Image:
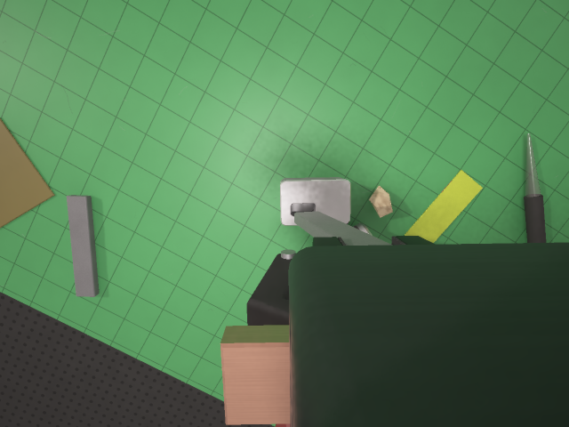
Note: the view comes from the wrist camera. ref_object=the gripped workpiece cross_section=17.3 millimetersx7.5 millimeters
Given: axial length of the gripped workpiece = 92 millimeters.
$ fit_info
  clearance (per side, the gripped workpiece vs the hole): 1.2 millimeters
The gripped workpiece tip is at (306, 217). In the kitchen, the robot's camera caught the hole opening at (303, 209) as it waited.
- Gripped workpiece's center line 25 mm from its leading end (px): (319, 224)
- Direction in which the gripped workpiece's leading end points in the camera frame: [-0.22, -0.16, 0.96]
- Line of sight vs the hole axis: 11°
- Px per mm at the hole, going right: 1.3
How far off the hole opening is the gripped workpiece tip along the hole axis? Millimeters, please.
Can't tell exactly from nearly end-on: probably 16 to 40 mm. A side view would settle it.
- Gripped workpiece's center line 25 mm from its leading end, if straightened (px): (310, 225)
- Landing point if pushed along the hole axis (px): (303, 208)
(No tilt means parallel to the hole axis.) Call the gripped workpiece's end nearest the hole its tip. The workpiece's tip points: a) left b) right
a
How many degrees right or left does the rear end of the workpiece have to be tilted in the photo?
12° left.
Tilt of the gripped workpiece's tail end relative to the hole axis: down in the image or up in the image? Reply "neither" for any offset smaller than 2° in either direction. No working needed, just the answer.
neither
